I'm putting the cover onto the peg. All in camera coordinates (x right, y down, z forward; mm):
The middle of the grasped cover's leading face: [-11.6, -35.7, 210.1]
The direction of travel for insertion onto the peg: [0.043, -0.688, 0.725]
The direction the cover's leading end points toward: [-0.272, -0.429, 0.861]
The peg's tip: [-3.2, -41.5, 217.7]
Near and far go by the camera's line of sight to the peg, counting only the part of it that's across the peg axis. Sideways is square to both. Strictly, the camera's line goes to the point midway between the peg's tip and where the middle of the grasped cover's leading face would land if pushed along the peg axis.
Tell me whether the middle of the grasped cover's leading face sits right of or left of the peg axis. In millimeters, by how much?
Left, 8.1 mm

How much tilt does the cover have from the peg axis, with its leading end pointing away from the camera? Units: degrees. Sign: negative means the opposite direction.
19

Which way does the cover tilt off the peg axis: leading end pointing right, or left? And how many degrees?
Left, 16 degrees
